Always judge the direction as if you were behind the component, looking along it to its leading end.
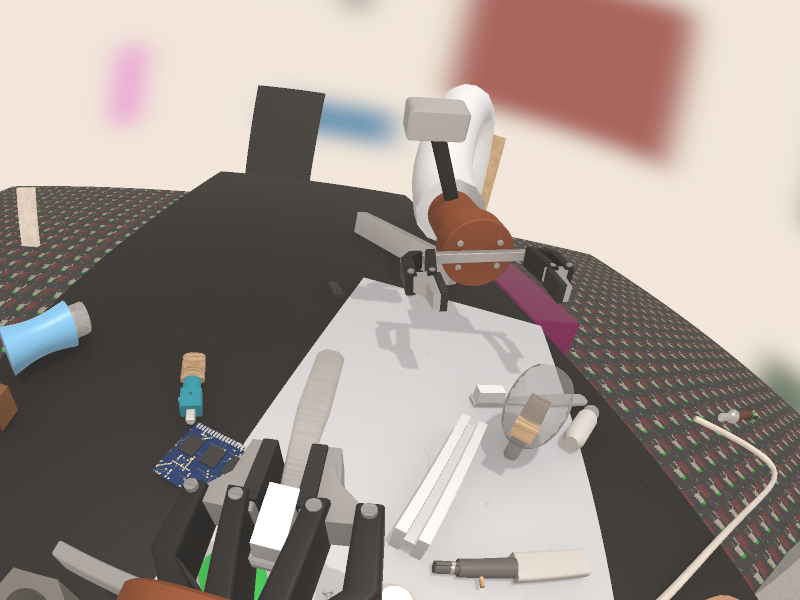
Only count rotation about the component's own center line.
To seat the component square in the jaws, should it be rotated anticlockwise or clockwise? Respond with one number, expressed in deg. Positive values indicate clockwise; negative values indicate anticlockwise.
-10

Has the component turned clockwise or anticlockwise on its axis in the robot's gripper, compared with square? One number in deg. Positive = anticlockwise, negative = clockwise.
-10
